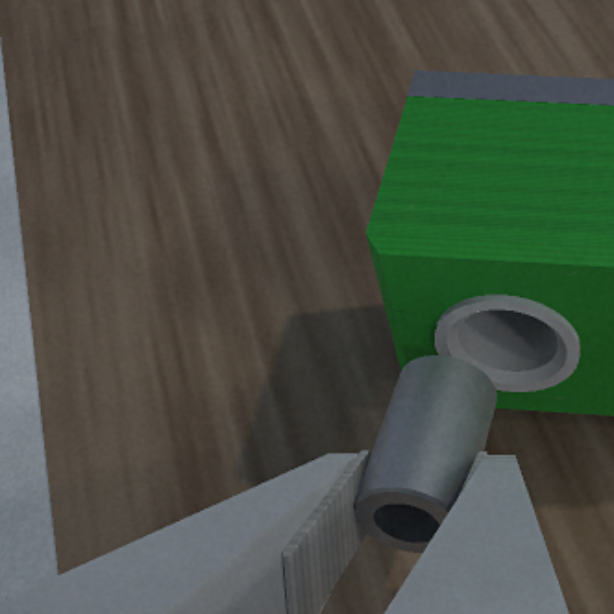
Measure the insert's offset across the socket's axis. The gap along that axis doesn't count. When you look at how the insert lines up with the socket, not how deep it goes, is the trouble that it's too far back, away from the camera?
Yes

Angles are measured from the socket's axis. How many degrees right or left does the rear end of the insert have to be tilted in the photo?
4° right.

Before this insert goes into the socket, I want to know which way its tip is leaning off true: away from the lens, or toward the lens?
Away from the lens

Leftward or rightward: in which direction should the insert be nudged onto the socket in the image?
Rightward
